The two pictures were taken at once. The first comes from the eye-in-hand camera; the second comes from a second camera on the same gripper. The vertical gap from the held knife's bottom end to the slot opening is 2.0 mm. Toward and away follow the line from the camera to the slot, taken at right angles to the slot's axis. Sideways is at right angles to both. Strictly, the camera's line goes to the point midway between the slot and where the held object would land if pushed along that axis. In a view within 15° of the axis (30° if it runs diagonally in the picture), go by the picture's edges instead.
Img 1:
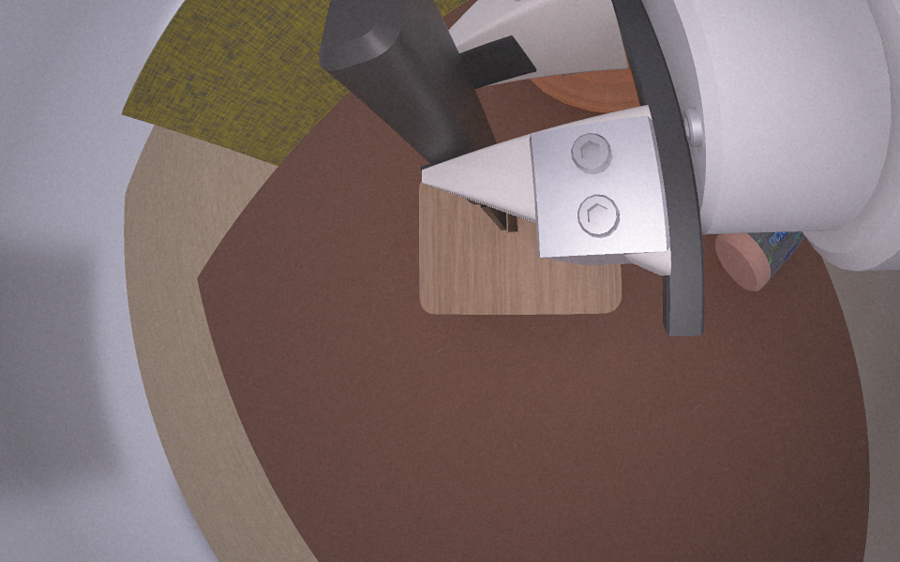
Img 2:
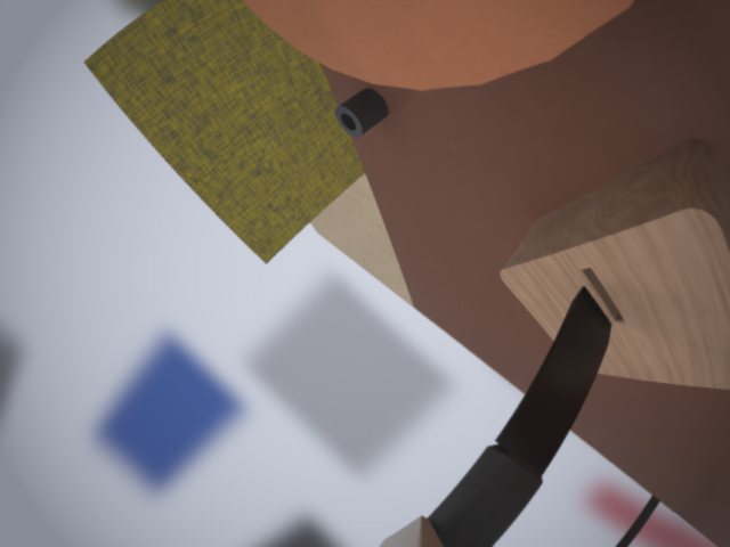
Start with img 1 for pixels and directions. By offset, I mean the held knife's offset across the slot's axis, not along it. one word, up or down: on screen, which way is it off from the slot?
down
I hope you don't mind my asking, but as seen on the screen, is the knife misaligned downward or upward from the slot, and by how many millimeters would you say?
Downward, 2.0 mm
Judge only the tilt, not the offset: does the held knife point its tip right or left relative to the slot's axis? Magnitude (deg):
7° left
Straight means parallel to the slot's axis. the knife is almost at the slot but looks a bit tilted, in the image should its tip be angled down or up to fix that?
its tip should be angled down.
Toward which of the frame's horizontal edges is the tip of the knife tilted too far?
Toward the top edge
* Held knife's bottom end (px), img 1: (504, 208)
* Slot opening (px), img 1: (511, 204)
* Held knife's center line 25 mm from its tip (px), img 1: (497, 195)
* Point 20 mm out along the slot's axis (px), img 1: (501, 193)
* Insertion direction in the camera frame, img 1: [0.39, 0.04, 0.92]
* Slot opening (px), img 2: (603, 297)
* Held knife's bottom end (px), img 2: (598, 305)
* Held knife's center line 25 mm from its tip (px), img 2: (573, 366)
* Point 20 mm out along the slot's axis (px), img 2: (579, 343)
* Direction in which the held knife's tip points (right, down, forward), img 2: [0.65, -0.71, 0.29]
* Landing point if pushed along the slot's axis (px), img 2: (600, 301)
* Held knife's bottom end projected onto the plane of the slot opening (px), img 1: (505, 209)
